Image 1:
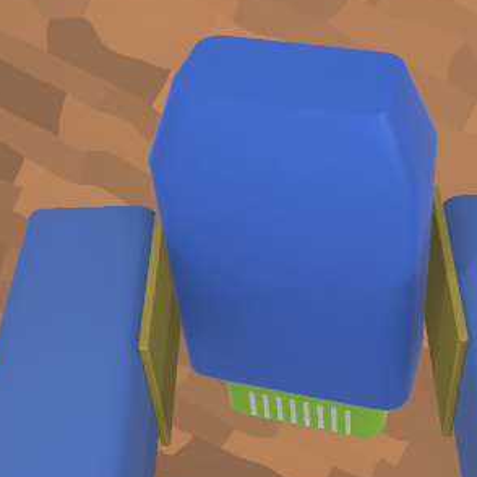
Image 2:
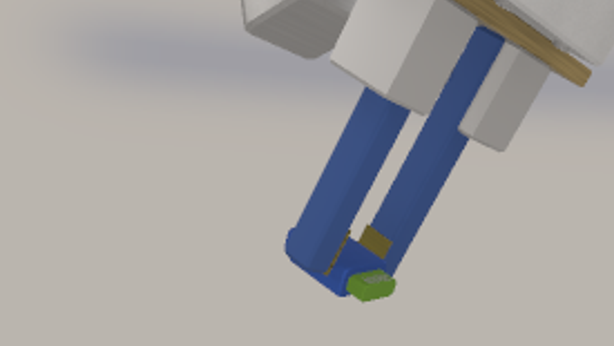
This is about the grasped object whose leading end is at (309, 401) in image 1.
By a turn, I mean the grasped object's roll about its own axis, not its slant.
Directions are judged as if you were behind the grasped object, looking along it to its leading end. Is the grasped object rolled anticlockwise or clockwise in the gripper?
Clockwise

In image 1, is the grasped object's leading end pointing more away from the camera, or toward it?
Away

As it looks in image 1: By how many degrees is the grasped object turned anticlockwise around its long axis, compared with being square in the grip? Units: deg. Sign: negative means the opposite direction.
-17

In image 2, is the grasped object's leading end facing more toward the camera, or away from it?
Toward

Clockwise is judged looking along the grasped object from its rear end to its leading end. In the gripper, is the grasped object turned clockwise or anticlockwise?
Clockwise

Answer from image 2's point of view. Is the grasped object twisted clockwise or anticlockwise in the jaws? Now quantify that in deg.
17° anticlockwise
